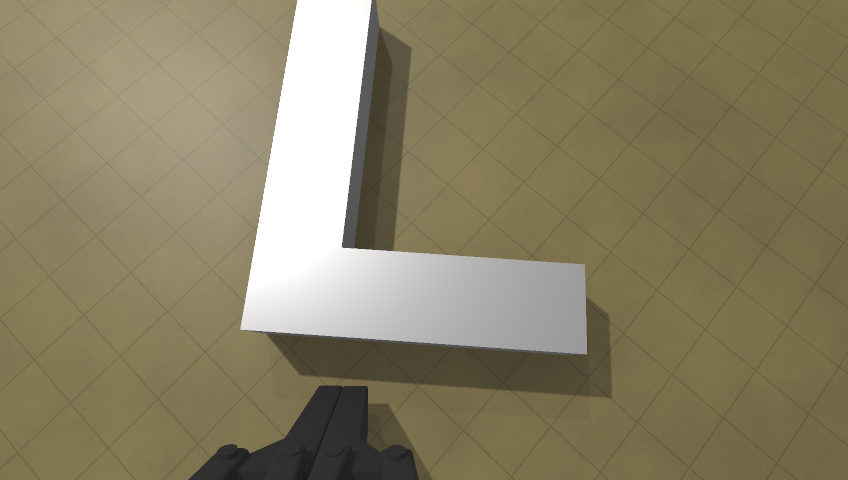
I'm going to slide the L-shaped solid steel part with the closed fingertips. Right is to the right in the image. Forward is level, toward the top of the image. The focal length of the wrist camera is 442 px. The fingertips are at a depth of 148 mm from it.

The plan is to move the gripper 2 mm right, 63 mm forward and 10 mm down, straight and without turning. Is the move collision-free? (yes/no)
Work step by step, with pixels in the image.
Path of the gripper's tip: [343, 408] to [360, 237]
Height above the table: 8 mm to -3 mm
After 16 mm, a finger hits the L-shaped solid steel part at [369, 338].
Answer: no
